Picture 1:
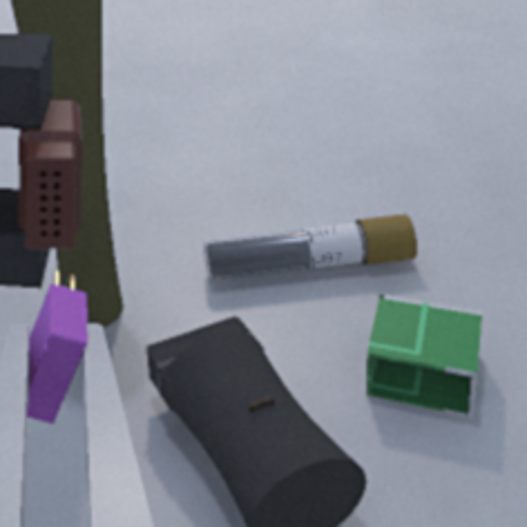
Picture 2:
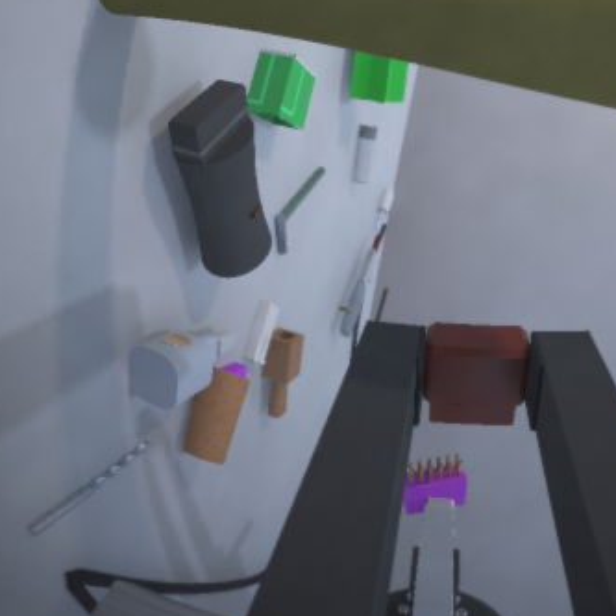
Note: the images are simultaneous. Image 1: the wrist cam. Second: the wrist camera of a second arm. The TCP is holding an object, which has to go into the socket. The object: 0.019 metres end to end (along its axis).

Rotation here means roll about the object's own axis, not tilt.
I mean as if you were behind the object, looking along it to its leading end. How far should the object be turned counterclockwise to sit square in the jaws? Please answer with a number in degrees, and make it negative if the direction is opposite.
+19
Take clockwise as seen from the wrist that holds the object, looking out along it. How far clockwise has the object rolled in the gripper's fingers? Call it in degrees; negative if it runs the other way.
+19
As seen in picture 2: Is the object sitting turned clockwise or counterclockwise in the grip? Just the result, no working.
counterclockwise
